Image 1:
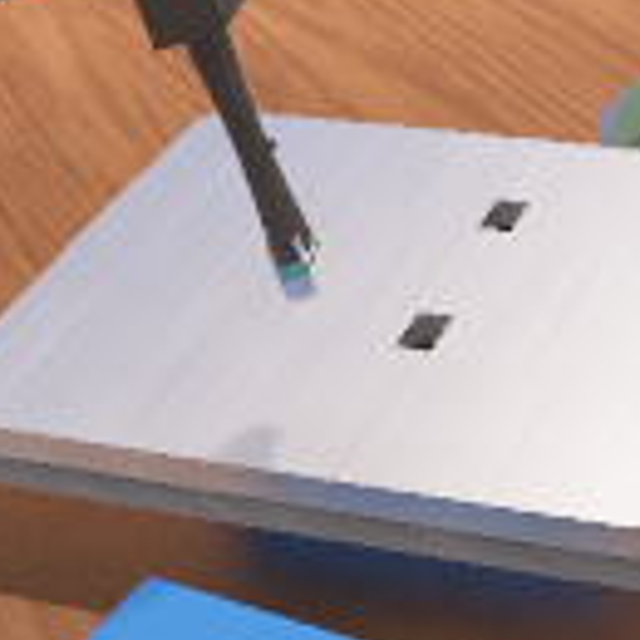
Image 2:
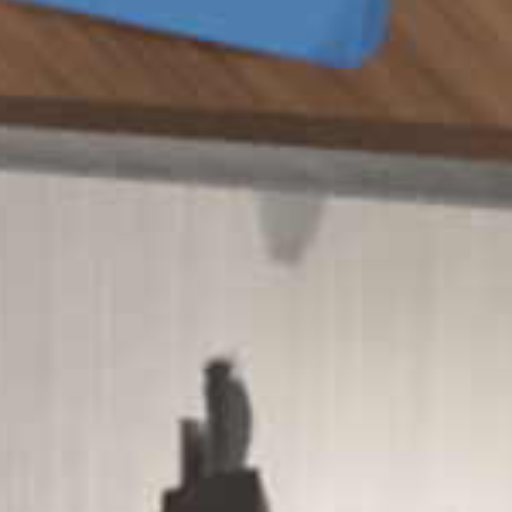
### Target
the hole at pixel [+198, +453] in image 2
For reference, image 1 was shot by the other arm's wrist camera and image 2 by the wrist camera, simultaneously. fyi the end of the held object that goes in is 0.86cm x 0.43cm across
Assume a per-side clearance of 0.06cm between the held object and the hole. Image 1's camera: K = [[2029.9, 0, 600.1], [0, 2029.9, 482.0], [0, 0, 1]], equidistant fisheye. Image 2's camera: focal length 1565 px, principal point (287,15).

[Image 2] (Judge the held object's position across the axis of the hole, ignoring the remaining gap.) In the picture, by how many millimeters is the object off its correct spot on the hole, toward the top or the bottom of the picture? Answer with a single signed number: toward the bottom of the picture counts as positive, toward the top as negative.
-16.7 mm
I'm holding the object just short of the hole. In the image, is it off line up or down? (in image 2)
up
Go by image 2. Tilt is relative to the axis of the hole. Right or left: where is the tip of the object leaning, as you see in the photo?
left
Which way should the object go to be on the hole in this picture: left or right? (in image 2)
left
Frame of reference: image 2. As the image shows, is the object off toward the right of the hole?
Yes
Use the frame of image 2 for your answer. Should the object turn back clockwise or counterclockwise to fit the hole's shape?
clockwise
